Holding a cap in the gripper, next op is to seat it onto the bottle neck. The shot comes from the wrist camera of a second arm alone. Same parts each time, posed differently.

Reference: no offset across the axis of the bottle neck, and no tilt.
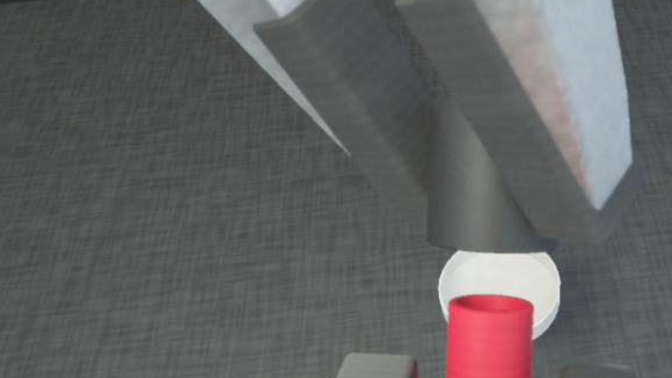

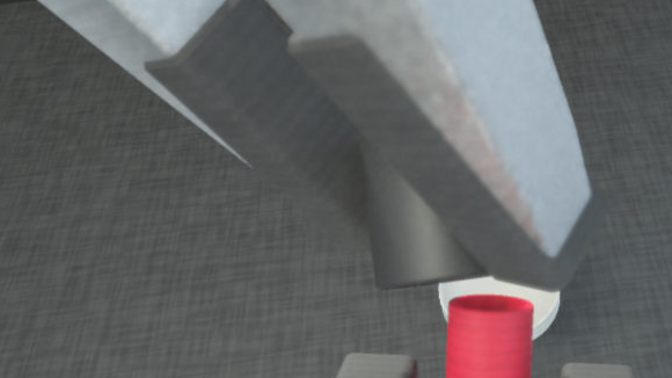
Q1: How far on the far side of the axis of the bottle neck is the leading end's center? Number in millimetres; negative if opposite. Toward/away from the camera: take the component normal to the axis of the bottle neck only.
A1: -11

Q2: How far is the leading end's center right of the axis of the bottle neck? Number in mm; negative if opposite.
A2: -5

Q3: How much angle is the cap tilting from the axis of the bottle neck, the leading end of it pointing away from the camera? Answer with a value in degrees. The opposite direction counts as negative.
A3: -12

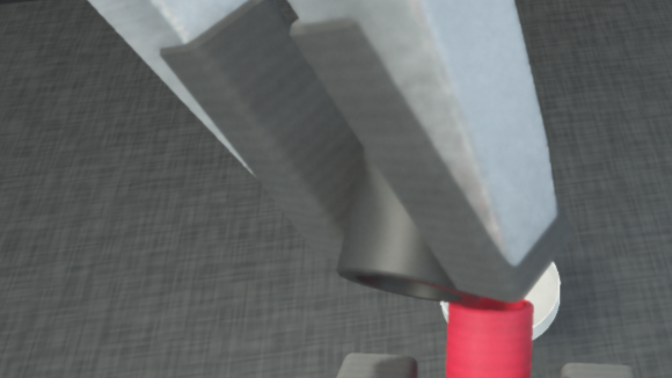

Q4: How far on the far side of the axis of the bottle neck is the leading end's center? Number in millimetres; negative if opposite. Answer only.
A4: -8

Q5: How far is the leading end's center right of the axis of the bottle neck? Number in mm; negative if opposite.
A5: -10

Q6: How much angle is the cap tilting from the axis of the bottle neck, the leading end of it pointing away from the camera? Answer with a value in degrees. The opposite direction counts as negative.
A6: -19
